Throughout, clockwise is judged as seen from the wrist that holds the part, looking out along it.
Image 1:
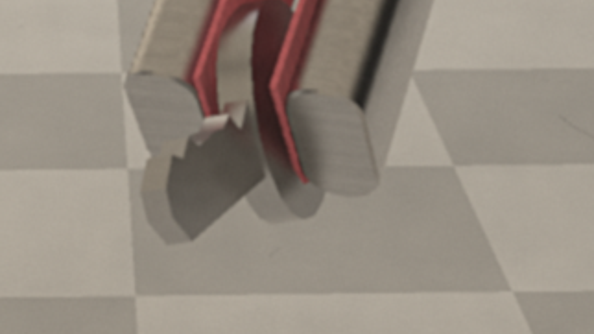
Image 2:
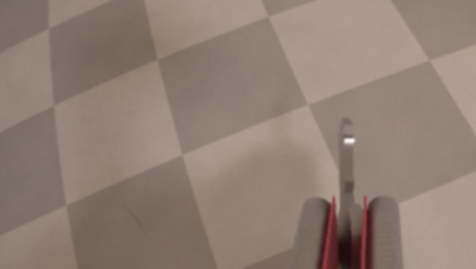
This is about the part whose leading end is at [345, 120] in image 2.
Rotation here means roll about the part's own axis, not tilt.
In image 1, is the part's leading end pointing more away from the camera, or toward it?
toward
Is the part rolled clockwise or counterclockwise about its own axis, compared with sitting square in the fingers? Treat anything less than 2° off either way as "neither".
clockwise
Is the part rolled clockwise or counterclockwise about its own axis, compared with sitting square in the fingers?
clockwise
